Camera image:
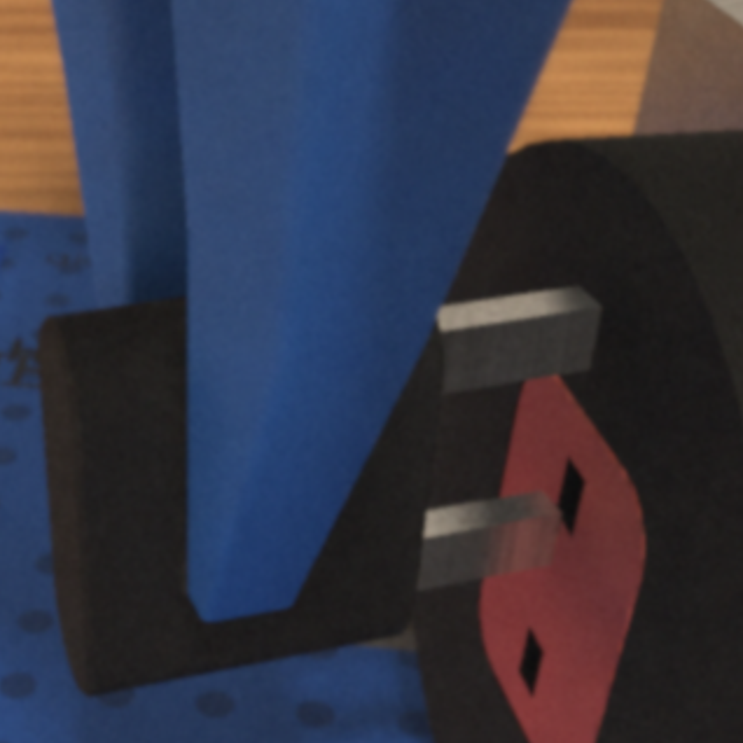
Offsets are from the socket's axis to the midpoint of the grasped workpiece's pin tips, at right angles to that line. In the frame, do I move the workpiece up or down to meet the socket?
down

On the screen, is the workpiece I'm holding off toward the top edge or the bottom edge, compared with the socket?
top

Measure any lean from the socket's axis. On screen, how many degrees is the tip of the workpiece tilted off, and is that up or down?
5°, up

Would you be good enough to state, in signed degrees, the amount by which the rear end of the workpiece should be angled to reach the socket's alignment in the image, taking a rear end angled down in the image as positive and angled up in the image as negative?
-5°

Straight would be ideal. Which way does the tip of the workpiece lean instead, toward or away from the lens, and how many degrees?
Away from the lens, 4°

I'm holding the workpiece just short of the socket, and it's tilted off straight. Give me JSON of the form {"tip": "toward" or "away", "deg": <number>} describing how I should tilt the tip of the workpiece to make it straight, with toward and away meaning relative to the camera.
{"tip": "toward", "deg": 4}

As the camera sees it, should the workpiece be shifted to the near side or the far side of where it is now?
the far side
